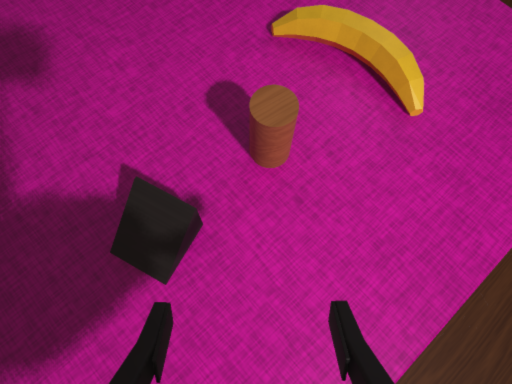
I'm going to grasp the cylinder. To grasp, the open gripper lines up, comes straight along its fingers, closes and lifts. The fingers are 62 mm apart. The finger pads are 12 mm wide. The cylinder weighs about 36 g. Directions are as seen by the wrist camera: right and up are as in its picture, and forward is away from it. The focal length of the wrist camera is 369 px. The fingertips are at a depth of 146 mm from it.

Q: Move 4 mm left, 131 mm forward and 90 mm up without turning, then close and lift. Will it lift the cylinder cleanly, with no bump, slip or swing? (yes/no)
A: no

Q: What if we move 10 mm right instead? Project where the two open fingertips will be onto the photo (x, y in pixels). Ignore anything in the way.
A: (198, 312) and (354, 310)

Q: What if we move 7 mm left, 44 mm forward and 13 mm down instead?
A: (179, 310) and (299, 309)
